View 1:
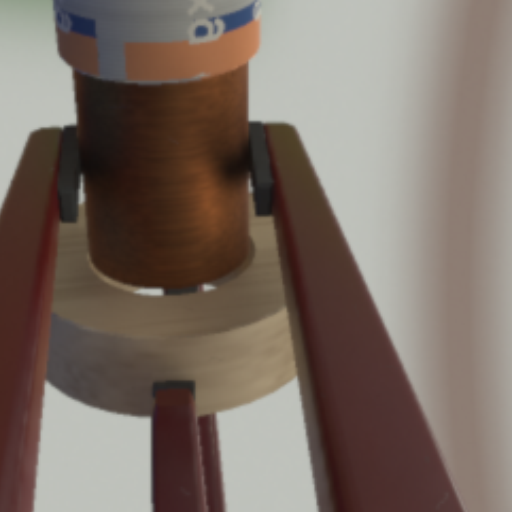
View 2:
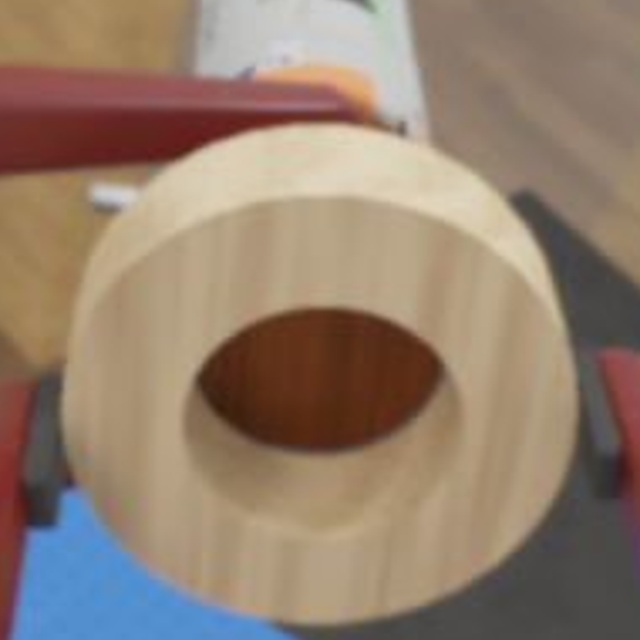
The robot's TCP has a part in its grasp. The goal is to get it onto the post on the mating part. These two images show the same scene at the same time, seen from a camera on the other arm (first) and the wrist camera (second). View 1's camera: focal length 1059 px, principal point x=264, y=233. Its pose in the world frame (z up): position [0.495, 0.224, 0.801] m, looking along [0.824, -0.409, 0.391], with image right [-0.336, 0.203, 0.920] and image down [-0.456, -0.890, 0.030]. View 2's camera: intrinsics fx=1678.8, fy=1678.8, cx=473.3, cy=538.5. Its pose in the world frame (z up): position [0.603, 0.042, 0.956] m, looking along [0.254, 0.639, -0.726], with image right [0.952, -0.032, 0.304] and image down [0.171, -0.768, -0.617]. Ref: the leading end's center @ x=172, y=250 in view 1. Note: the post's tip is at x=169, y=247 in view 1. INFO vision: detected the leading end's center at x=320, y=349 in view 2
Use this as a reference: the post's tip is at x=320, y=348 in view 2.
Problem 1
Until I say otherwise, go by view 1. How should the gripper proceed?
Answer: It's lined up and straight, so slide it straight on.
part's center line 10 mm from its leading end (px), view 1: x=175, y=307
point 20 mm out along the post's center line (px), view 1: x=175, y=358
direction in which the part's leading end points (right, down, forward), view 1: [0.00, -0.87, -0.49]
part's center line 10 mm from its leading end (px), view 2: x=323, y=408
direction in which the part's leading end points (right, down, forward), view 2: [-0.10, -0.61, 0.78]
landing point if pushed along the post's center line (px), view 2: x=319, y=345
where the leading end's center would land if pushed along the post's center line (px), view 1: x=172, y=247
